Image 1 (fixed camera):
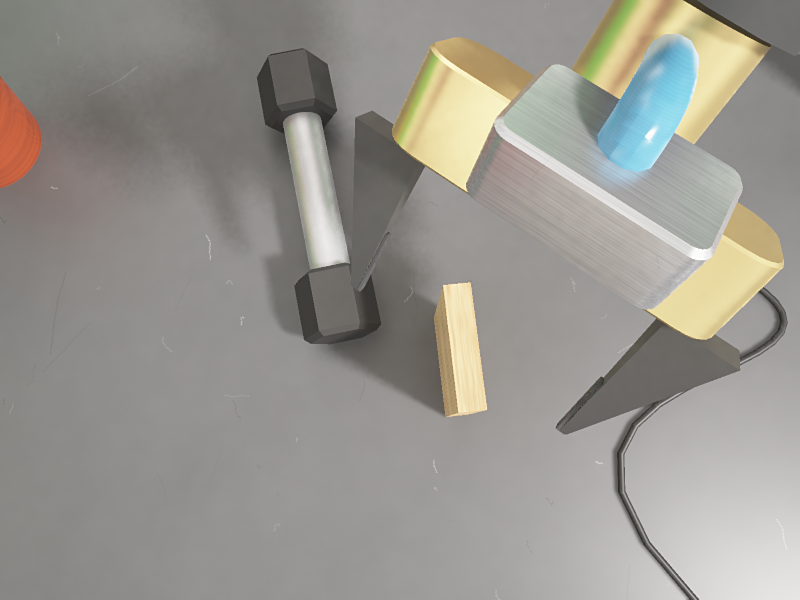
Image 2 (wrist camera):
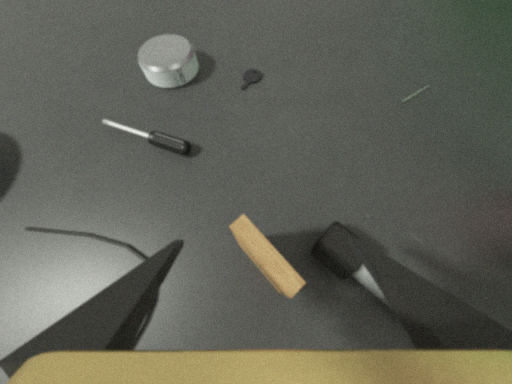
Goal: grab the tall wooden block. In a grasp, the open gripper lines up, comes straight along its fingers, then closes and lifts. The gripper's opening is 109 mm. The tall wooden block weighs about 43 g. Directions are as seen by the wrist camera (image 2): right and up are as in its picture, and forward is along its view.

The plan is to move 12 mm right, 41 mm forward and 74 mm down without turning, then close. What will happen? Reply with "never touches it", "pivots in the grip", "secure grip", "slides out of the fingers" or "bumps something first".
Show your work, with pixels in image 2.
Open fingertips: [214, 316] and [340, 315]
Their height above the table: 26 mm
Way in: clear.
Between the pads: nothing. They close 23 mm to the side of it.
Answer: never touches it

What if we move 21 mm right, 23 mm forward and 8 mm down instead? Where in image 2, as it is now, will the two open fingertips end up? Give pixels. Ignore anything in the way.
[220, 244] and [362, 243]

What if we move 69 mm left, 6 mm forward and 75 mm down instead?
[87, 348] and [244, 347]

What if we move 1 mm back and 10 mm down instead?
[183, 257] and [349, 255]

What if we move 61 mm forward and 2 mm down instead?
[205, 228] and [320, 227]

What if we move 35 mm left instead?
[131, 241] and [295, 240]

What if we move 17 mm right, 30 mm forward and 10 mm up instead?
[217, 221] and [352, 219]

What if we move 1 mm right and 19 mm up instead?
[185, 213] and [350, 211]

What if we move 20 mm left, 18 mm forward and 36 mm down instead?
[166, 284] and [311, 282]
